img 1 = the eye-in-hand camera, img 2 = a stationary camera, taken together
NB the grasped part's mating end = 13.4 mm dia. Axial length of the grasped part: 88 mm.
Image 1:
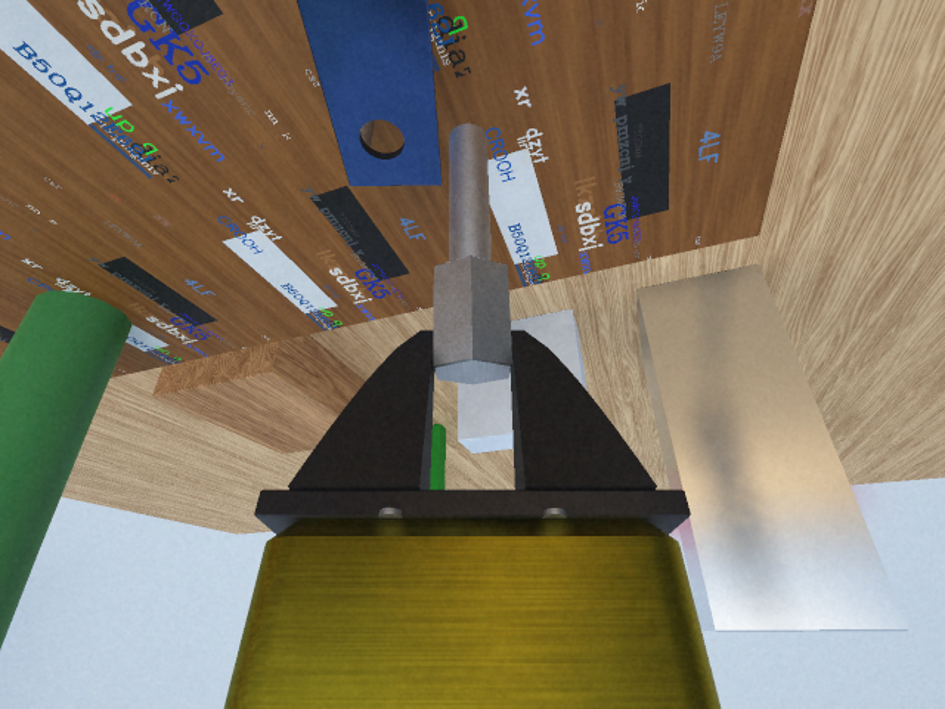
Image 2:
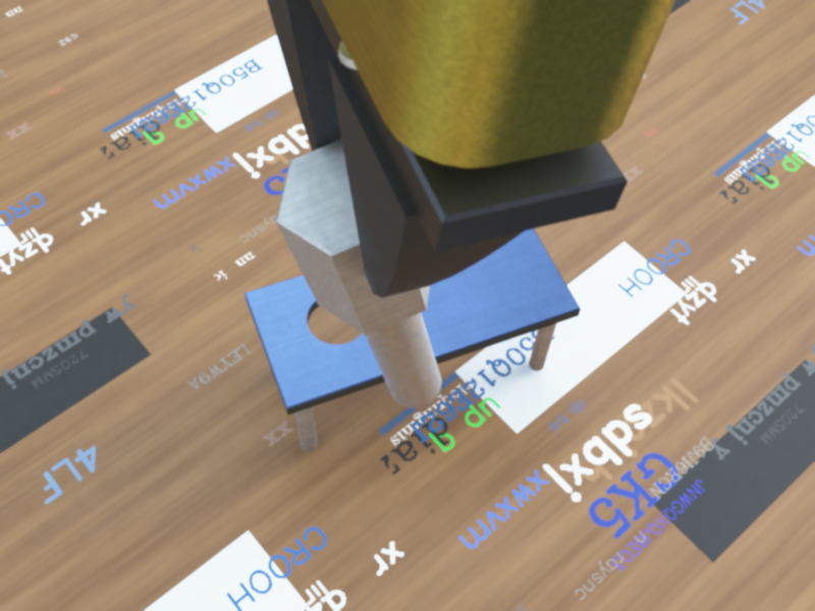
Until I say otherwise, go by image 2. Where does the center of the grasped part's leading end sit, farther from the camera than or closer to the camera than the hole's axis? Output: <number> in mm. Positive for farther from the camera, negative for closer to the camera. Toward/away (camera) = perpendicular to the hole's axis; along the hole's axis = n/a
-27.8
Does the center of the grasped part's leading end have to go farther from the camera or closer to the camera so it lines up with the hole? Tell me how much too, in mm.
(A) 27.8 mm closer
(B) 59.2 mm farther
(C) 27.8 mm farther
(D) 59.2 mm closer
C
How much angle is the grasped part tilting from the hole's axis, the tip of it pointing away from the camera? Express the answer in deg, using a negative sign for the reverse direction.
4.5
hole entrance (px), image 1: [382, 140]
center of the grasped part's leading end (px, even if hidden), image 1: [468, 135]
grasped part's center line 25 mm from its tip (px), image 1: [469, 194]
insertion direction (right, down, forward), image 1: [-0.01, -0.86, 0.50]
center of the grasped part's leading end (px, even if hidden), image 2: [416, 385]
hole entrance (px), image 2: [337, 318]
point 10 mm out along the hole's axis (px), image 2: [335, 298]
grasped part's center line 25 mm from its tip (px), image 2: [400, 344]
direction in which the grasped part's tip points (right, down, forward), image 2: [0.15, 0.46, 0.88]
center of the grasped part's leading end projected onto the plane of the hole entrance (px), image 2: [414, 406]
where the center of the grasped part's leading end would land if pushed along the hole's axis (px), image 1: [467, 115]
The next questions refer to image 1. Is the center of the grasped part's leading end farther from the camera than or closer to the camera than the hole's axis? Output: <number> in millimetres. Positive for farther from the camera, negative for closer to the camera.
-15.1
